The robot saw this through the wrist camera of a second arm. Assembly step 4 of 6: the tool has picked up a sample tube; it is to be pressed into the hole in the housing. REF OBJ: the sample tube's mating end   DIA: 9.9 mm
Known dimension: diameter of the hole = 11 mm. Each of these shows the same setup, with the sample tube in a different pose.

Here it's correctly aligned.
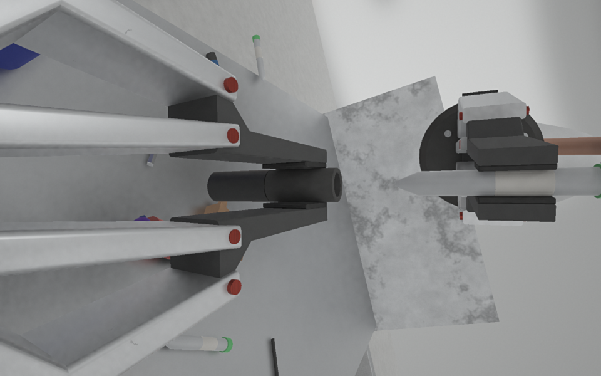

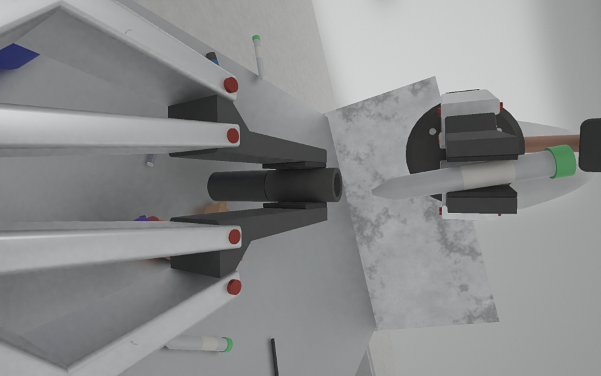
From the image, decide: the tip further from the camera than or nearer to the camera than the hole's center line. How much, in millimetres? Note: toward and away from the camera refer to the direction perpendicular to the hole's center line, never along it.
1.2 mm further
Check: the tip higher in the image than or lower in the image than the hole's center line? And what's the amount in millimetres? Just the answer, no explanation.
3.6 mm lower
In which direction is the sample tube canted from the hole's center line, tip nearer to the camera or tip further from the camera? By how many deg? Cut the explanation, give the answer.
6° nearer
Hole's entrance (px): (338, 184)
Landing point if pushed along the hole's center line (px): (338, 192)
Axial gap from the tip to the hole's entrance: 14.9 mm

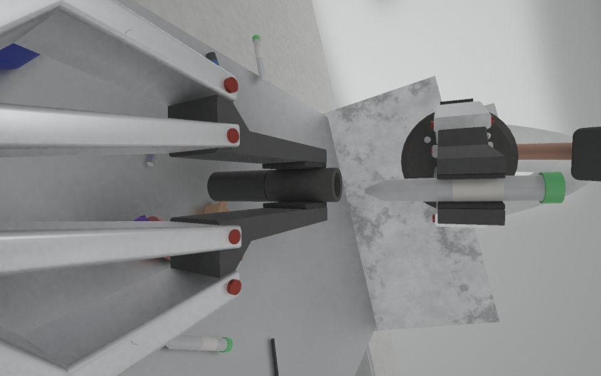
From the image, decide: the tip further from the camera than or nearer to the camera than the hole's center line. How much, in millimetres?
5.7 mm further
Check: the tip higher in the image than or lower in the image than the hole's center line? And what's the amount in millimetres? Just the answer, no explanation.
2.9 mm lower
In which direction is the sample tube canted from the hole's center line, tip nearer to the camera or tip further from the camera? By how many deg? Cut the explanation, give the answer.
2° nearer
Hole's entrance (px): (338, 184)
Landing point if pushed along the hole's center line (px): (341, 191)
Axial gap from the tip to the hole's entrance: 11.0 mm

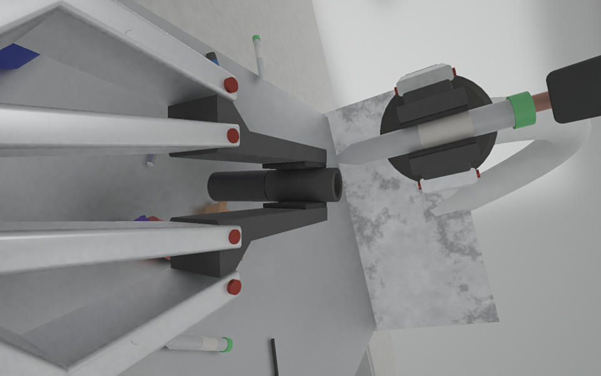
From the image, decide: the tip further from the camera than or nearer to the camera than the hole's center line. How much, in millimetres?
5.2 mm nearer
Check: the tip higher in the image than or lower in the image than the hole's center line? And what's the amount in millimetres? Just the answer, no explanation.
11.1 mm higher
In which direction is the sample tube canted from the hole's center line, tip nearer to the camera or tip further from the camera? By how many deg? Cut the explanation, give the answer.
0°
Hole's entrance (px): (338, 184)
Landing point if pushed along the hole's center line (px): (334, 159)
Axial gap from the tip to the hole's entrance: 0.4 mm

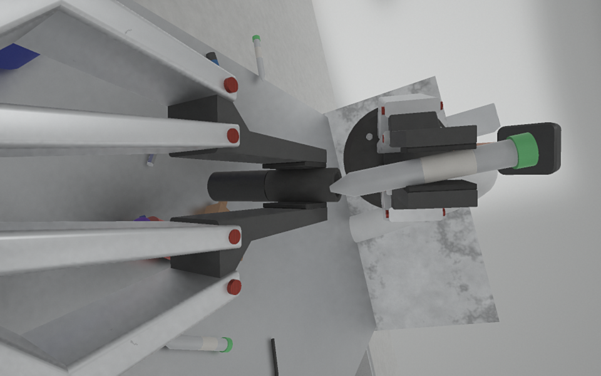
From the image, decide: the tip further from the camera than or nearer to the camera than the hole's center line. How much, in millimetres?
14.8 mm nearer
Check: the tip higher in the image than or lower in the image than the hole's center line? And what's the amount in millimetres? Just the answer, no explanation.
1.7 mm lower
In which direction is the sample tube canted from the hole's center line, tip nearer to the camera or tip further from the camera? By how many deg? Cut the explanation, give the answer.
8° nearer
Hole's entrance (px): (338, 184)
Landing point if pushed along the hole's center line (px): (327, 189)
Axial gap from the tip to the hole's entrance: 1.1 mm

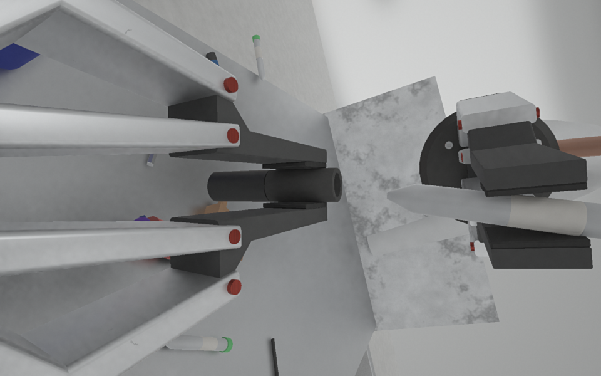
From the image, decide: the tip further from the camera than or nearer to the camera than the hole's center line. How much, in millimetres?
27.7 mm nearer
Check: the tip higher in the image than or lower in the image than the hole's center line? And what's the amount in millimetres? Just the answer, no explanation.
4.2 mm lower
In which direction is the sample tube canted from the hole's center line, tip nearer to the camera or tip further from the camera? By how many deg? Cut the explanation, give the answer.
2° nearer
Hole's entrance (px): (338, 184)
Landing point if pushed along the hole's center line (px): (316, 195)
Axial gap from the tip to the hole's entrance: 25.8 mm

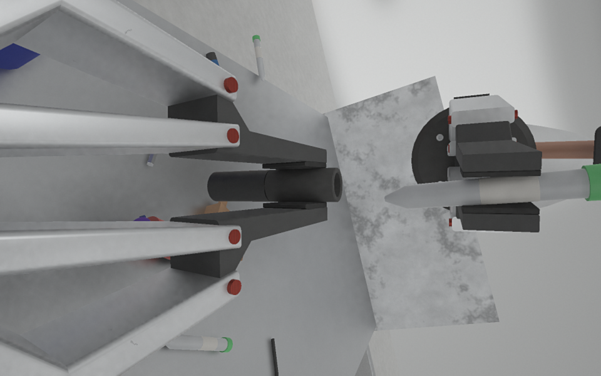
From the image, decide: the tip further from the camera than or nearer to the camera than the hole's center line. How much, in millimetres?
1.0 mm further
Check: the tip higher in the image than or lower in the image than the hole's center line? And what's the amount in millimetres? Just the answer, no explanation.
6.3 mm lower
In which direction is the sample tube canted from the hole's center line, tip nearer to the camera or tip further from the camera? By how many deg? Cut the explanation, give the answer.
6° further
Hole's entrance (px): (338, 184)
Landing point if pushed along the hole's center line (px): (338, 198)
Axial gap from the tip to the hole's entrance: 20.7 mm

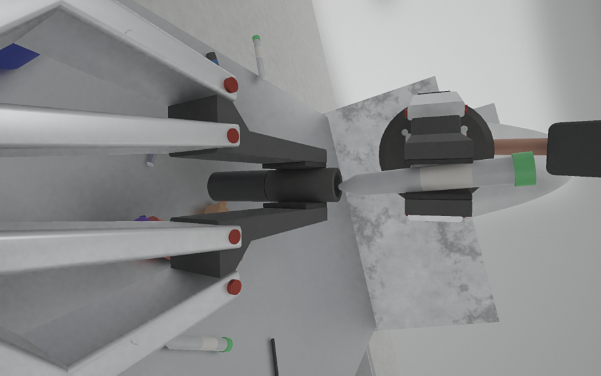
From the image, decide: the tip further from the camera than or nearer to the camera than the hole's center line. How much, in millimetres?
1.3 mm further
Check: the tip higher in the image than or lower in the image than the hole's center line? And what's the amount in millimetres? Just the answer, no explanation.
1.0 mm lower
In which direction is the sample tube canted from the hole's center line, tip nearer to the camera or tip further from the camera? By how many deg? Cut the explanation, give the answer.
6° further
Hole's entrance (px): (338, 184)
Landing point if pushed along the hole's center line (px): (338, 186)
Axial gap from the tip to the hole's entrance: 0.3 mm
